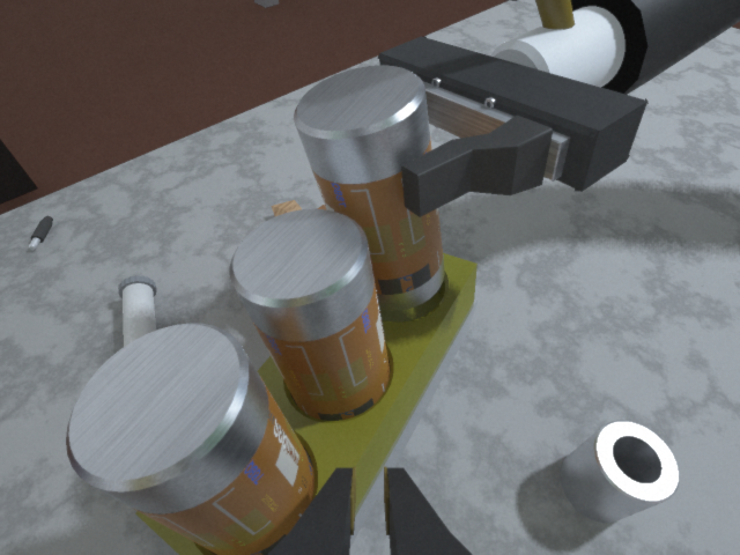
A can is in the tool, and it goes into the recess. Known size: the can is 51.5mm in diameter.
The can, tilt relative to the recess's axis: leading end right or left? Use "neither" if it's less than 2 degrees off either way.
right
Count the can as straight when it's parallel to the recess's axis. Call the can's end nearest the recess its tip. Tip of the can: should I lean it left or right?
Left.
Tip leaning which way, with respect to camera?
Away from the camera.
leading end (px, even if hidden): [399, 275]
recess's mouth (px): [399, 284]
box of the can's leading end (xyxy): [358, 245, 441, 309]
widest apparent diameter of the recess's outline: 89 px
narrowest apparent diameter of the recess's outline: 66 px
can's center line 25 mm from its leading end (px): [392, 245]
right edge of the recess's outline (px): [444, 279]
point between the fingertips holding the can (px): [364, 162]
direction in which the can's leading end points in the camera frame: [0.20, 0.63, 0.75]
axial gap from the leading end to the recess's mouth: 9.1 mm
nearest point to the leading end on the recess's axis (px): [398, 273]
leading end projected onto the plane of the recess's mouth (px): [400, 286]
